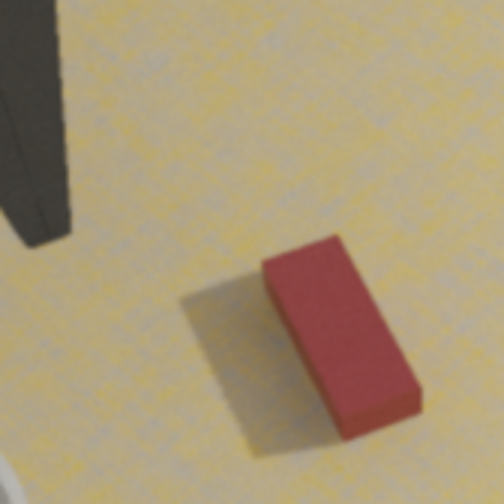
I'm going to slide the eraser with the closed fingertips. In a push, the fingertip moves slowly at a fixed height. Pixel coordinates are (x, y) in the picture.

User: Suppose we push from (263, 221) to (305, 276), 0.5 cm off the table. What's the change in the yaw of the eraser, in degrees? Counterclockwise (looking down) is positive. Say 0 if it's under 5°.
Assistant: 0
